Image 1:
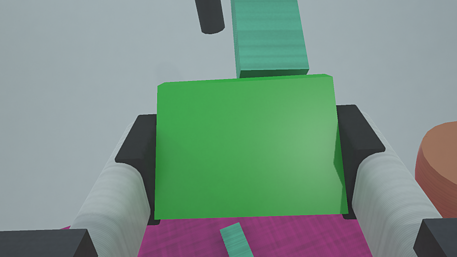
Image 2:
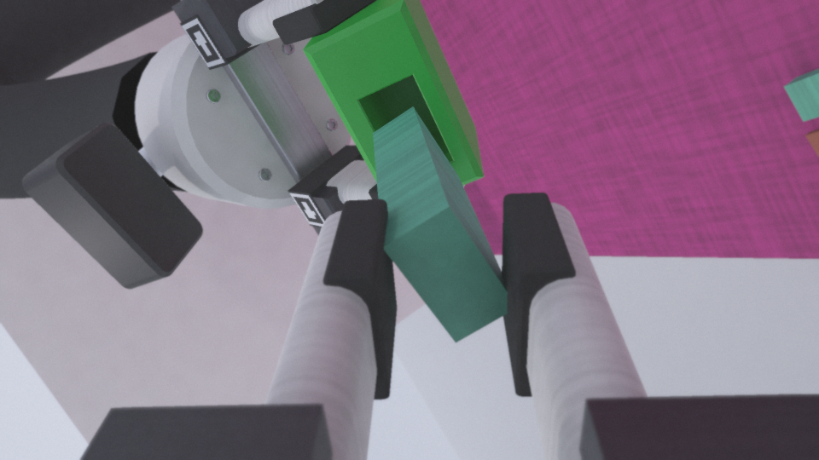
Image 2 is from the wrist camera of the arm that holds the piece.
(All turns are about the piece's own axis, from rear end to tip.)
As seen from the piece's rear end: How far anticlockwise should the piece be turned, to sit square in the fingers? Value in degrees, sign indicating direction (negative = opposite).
-29
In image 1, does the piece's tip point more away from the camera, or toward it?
Toward
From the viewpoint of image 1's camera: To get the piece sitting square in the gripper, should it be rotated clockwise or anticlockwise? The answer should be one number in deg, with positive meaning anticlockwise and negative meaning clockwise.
29
